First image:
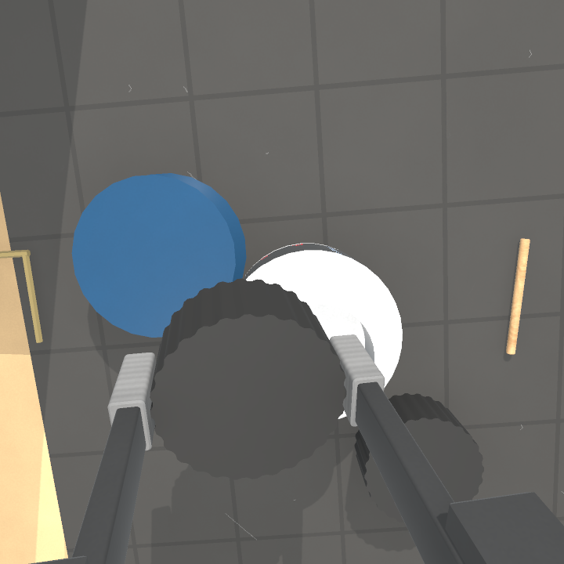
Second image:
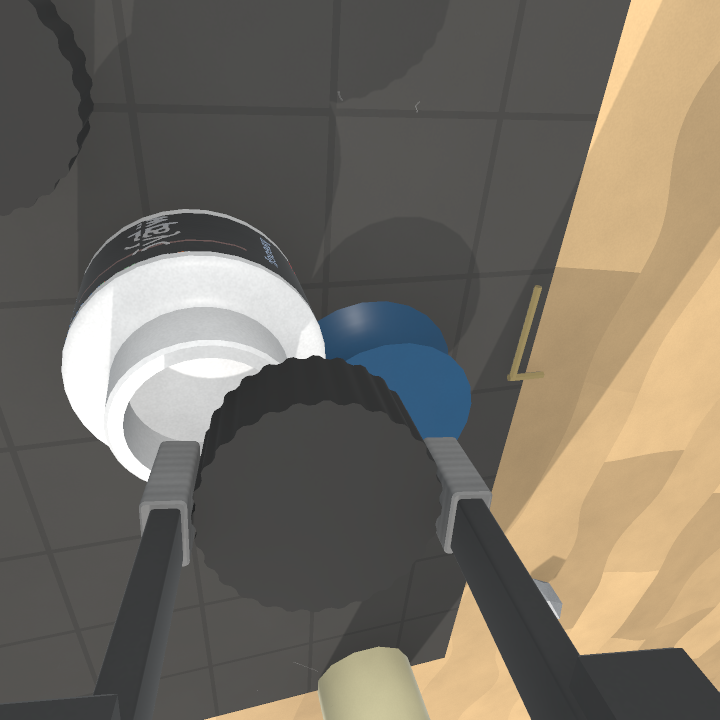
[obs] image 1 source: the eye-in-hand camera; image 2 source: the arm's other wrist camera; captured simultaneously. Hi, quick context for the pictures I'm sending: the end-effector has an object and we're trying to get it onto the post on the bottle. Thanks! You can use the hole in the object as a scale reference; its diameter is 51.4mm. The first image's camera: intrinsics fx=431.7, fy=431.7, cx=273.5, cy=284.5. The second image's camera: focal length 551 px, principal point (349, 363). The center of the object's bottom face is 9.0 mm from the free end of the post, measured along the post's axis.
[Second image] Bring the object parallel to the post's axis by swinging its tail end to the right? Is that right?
Yes

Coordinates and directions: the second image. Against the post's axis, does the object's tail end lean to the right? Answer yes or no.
No
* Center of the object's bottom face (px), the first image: (243, 355)
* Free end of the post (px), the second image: (208, 424)
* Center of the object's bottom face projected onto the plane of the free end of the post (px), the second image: (304, 431)
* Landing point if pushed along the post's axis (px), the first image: (245, 347)
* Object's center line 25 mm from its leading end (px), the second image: (320, 511)
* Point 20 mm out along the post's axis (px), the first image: (323, 381)

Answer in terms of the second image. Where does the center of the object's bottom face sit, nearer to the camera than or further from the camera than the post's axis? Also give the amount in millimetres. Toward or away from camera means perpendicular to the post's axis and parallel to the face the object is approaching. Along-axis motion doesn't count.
Further, 10 mm

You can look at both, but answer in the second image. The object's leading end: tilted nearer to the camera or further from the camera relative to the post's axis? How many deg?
Further, 13 degrees
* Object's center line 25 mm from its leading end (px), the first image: (250, 400)
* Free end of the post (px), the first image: (317, 359)

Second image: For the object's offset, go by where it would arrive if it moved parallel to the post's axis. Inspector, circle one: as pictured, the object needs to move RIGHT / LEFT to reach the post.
Left
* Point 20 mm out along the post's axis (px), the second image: (213, 479)
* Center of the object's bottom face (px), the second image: (311, 453)
